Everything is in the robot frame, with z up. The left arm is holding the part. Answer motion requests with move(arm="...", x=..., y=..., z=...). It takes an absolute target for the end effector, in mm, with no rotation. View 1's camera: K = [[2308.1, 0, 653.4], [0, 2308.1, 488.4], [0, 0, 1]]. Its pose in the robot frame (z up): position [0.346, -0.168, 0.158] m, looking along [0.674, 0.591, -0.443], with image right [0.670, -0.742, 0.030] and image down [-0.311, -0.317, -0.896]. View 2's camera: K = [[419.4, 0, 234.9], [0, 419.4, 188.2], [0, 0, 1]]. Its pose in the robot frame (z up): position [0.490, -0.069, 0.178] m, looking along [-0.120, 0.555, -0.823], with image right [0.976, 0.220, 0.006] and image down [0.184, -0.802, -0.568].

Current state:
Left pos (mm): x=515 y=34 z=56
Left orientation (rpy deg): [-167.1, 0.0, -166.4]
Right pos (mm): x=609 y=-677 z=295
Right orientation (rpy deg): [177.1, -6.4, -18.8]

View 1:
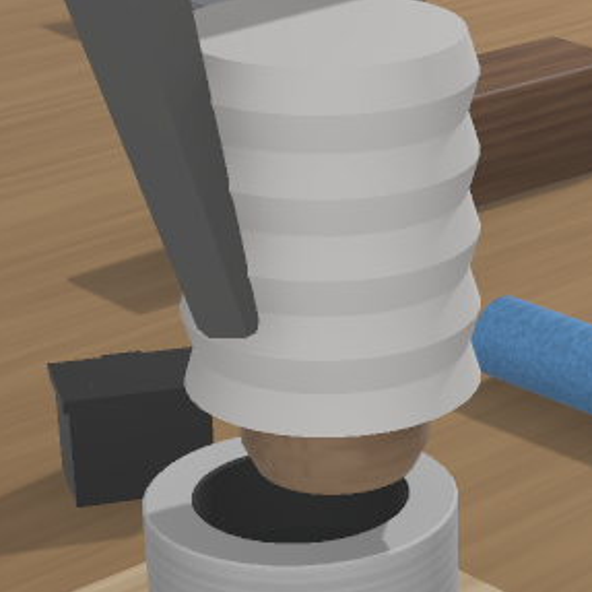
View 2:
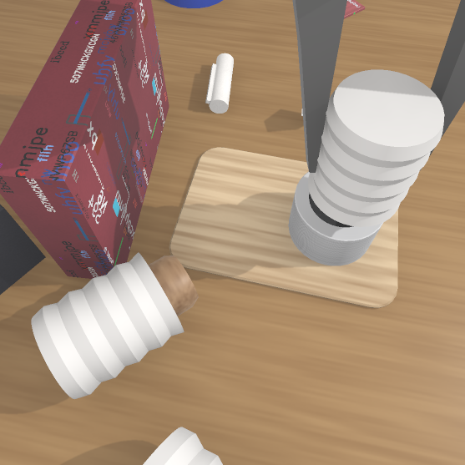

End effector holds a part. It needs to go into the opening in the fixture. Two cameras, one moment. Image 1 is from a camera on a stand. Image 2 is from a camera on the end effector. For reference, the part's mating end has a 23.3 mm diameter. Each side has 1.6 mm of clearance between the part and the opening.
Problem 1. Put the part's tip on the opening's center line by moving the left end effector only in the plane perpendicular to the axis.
move(arm="left", x=513, y=39, z=56)
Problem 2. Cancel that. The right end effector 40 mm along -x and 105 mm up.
move(arm="right", x=569, y=-677, z=400)
